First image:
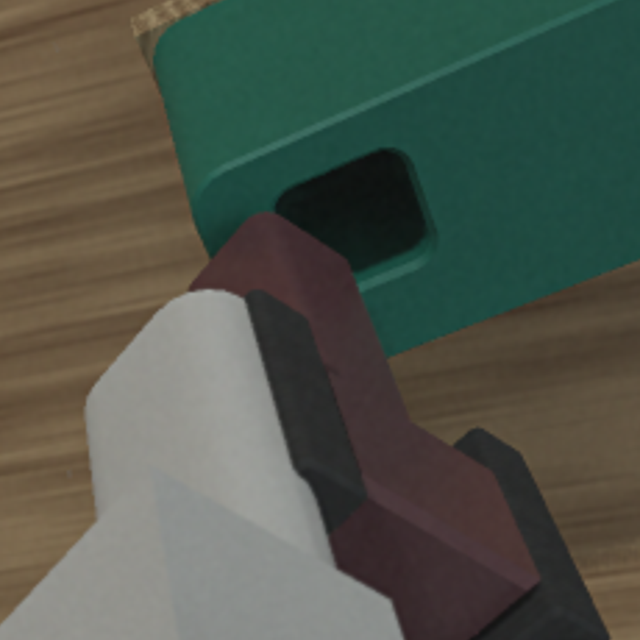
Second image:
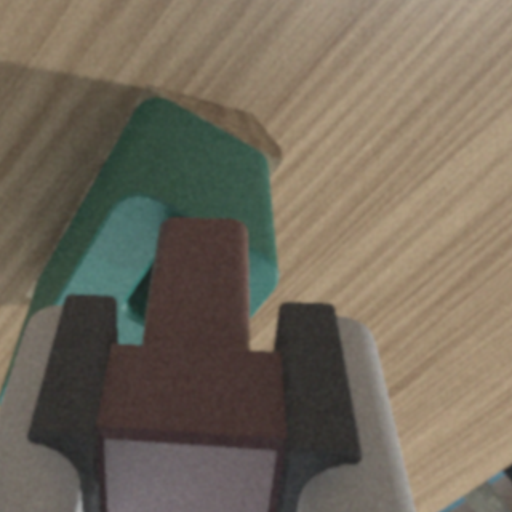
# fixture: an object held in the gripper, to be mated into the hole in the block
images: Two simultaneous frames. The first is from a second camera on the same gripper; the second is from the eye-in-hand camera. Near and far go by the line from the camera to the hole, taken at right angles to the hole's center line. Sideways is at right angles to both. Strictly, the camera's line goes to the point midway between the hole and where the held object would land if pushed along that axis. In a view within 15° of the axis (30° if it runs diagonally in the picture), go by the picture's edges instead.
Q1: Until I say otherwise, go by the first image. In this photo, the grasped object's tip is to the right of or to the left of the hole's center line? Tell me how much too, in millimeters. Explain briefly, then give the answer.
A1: Leading end at (268,284), hole at (353,228)
Gap along the axis ≈ 1.5 mm
Pushed straight in, it lands at (265,277)
Its miss has a component of 99.3 px to the left
Scale that way ≈ 9.46 px/mm
Offset = 99.3 / 9.46 = 10.5 mm
Answer: Left, 10.5 mm

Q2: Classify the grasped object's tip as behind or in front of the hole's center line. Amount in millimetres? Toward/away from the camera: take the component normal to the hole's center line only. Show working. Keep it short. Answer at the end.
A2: The first image: leading end at (268,284), hole at (353,228)
The second image: leading end at (201,257), hole at (176,300)
Let g be the gap along the axis, d the offset away from the first image's camera, and s the offset to the right in the first image
s ≈ -10.5 mm
In the first image it looks 1.8 mm out along the axis: 0.52 g + 0.86 d + 0.05 s = 1.8
In the second image it looks -7.5 mm out along the axis: 0.57 g - 0.4 d + 0.72 s = -7.5
Solving: g = 1.4 mm, d = 1.9 mm
Answer: Behind, 1.9 mm

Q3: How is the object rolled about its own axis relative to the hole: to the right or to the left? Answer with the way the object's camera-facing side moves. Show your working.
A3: Across its leading end, its midline runs from (226,330) to (311,236)
Matched to the hole, that would run from (207,309) to (330,258)
So it's rolled about 30° to the left
Answer: Left
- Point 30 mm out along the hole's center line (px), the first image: (418,381)
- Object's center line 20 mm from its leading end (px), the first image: (299,386)
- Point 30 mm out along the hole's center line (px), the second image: (166,417)
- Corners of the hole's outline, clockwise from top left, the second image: (161,251), (234,289), (189,346), (120,311)
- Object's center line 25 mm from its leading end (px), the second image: (195,349)
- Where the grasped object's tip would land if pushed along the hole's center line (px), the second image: (201,252)

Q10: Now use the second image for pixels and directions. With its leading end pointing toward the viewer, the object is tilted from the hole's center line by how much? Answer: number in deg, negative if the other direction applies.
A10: 0
